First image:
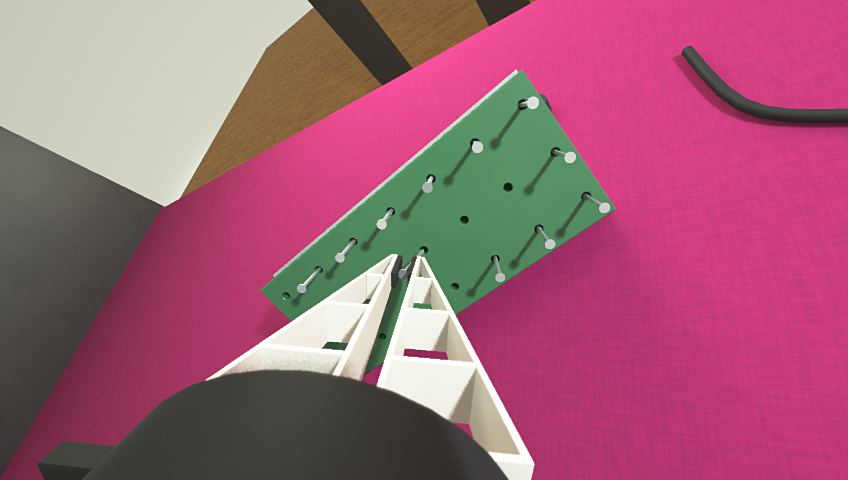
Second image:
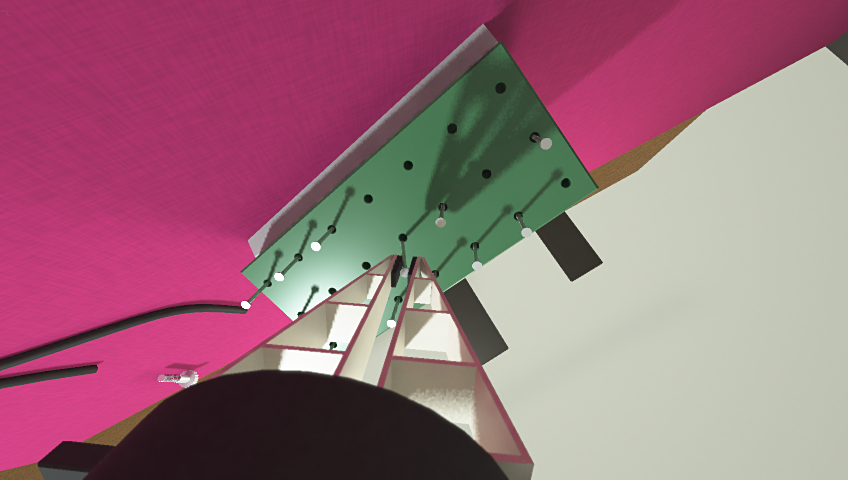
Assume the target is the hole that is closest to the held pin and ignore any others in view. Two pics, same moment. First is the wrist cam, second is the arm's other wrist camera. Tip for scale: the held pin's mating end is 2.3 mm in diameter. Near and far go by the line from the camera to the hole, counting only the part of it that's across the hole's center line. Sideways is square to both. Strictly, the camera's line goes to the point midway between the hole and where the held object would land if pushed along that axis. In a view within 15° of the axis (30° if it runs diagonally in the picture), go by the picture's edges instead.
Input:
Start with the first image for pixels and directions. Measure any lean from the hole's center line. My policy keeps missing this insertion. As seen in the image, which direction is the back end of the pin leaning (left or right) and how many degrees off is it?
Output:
Left, 10 degrees
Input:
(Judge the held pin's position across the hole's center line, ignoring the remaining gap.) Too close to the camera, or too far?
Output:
Too close.
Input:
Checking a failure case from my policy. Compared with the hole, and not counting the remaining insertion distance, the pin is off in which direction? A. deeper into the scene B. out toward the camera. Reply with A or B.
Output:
B
